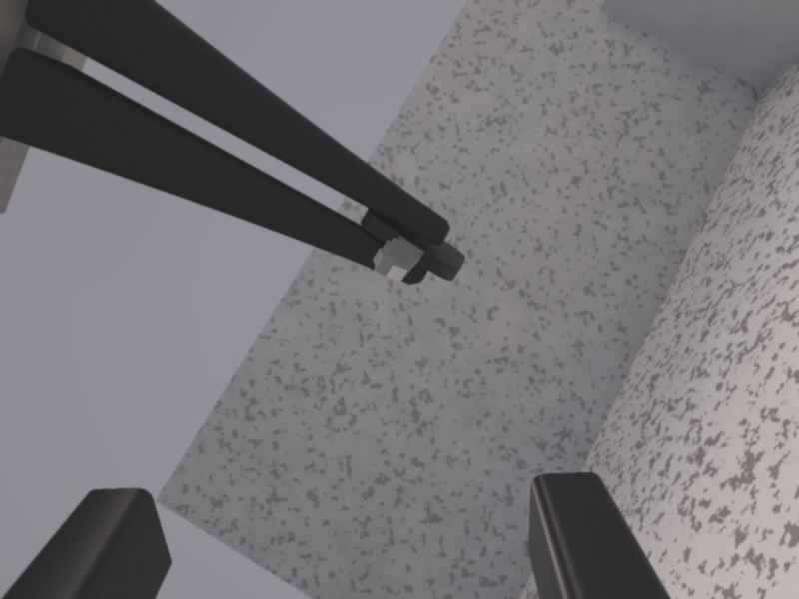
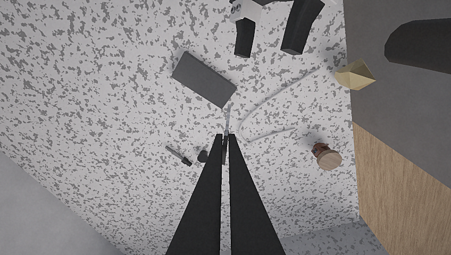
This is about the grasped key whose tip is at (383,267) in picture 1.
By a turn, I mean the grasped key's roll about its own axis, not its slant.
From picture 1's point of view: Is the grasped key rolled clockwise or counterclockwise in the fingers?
clockwise

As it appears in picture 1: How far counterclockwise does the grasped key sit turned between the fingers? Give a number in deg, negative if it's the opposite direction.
-4

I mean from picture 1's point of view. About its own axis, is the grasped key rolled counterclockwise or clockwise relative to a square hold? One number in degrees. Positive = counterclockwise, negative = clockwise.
-4

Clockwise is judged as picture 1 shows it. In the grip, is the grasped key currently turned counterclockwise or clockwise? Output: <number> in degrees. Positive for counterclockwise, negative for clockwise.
-4
